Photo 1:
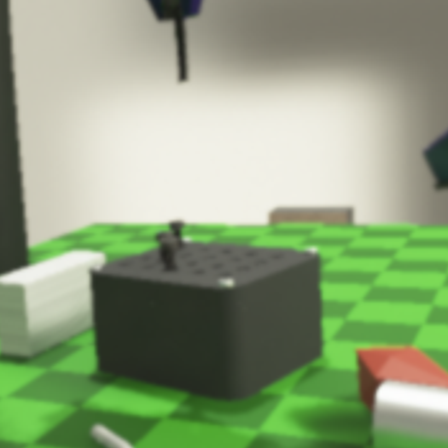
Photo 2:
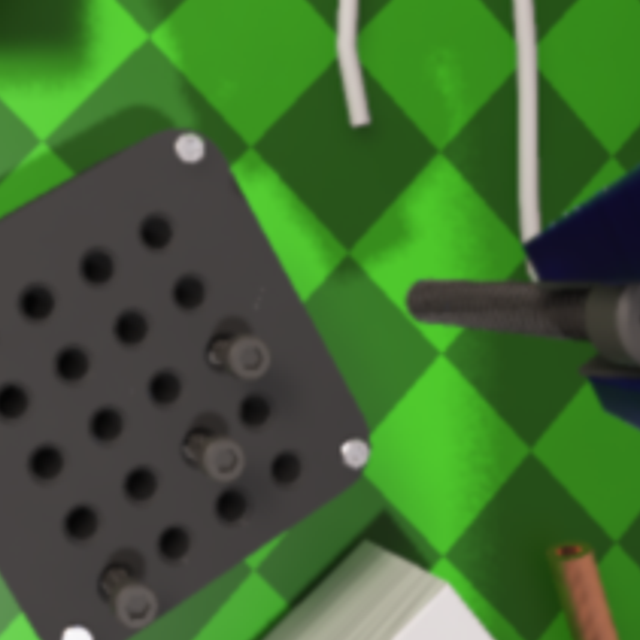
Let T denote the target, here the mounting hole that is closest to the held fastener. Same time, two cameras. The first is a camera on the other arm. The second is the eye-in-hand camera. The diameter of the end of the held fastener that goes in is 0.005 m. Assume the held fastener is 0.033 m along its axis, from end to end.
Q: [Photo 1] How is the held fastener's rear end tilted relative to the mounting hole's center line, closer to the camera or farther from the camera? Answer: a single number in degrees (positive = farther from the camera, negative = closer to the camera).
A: 1

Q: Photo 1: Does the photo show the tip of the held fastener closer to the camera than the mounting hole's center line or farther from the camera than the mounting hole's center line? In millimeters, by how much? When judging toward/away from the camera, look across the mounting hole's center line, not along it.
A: closer, 0.6 mm

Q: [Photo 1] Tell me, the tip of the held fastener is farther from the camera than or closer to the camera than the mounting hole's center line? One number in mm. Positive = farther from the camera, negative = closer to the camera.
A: -0.6
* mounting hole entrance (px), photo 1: [195, 272]
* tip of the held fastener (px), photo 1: [183, 82]
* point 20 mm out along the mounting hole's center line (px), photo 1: [192, 222]
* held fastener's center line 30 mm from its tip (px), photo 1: [177, 2]
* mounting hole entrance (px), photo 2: [192, 293]
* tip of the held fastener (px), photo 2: [424, 300]
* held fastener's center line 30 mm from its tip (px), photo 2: [636, 316]
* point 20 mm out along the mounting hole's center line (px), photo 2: [232, 295]
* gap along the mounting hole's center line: 74.8 mm
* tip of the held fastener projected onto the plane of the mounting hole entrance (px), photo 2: [196, 291]
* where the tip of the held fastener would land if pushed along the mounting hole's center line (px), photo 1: [194, 272]
